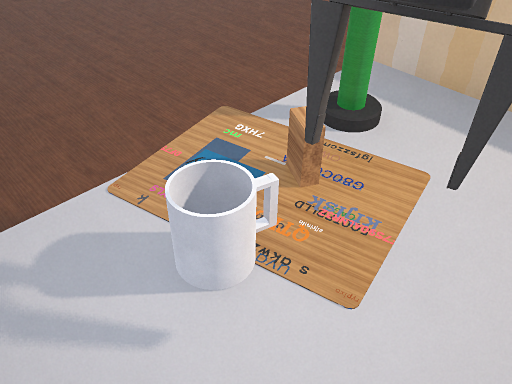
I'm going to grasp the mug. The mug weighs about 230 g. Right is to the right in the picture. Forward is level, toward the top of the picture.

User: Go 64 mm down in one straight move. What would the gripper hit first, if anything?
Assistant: Nothing
